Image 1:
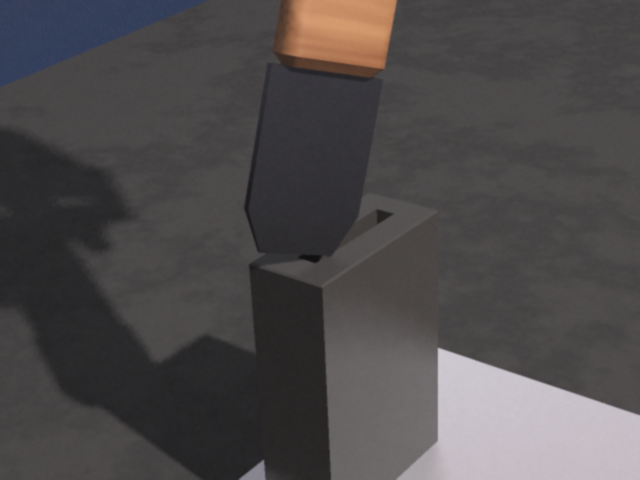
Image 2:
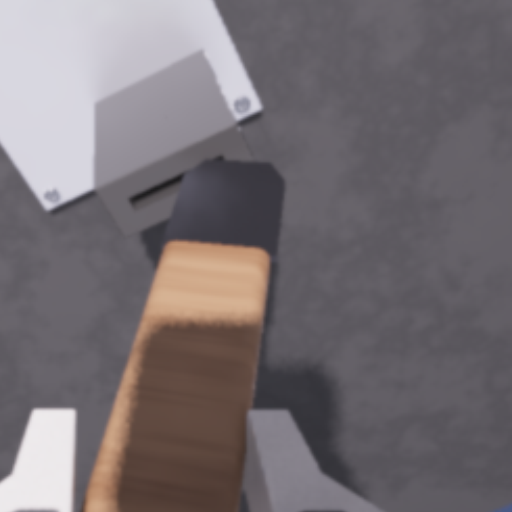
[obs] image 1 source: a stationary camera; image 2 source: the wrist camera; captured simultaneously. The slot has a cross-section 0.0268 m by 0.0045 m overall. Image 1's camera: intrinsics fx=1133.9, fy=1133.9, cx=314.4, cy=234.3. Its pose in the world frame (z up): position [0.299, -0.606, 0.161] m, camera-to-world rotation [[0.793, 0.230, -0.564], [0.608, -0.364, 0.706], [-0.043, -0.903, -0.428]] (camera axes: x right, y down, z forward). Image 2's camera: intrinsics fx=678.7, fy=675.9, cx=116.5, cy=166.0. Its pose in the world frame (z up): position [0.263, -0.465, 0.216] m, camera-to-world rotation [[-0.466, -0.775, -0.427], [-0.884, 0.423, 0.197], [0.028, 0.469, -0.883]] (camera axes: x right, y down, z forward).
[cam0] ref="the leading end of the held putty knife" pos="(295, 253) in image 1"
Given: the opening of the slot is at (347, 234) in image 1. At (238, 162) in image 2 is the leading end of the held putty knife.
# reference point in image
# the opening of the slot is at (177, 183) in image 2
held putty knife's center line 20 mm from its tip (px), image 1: (313, 149)

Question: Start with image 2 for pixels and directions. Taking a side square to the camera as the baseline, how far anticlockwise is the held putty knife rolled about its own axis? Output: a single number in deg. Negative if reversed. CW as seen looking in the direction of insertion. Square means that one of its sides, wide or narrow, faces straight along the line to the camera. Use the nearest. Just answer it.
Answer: 11

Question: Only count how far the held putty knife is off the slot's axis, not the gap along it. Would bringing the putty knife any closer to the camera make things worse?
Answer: Yes

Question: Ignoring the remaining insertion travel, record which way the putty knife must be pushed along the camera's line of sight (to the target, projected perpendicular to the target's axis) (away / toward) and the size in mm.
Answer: Away, 2.5 mm
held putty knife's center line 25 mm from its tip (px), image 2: (224, 224)

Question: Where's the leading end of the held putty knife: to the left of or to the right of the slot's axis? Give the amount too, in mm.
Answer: right, 16.0 mm

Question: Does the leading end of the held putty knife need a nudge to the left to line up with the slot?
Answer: yes

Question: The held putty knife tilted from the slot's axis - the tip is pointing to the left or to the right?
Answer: right

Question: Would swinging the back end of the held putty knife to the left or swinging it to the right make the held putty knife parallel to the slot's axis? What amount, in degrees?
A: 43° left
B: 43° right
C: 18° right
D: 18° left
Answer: C

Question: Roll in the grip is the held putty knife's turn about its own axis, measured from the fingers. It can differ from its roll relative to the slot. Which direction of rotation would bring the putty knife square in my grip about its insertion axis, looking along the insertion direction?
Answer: Clockwise

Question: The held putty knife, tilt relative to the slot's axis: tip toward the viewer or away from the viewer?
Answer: toward

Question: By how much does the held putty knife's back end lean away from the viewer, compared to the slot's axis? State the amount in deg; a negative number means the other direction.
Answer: 2
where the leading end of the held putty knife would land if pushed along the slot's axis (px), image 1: (296, 266)

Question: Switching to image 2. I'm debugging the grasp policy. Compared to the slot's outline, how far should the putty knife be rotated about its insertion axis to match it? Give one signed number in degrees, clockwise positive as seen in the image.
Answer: -22°

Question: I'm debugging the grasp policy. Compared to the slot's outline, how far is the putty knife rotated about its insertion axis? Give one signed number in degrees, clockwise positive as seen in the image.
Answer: 22°
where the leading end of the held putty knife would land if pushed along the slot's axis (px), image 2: (236, 157)
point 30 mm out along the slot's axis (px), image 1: (342, 90)

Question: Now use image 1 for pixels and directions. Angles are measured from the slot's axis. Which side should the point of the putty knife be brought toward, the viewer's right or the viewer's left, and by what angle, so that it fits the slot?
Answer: The viewer's right, 12°
